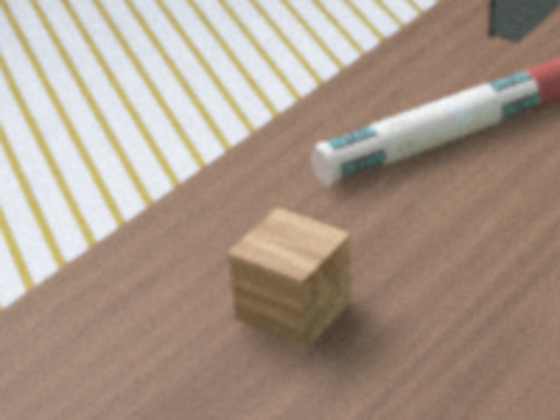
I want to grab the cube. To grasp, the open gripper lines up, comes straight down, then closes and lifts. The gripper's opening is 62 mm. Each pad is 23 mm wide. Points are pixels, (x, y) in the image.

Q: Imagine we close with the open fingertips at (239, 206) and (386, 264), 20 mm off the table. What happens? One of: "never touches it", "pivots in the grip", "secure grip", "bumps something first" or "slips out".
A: secure grip
